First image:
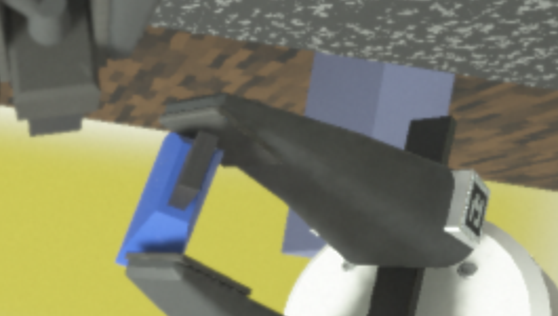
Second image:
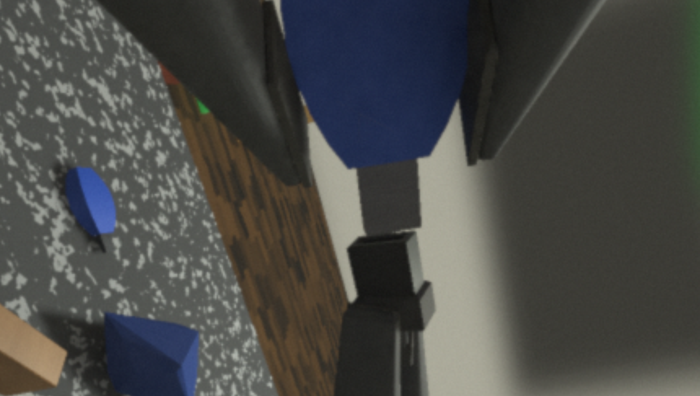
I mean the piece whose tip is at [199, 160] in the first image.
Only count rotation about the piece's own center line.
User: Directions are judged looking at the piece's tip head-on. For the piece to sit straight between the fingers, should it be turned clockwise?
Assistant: no
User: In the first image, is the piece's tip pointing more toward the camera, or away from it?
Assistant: toward
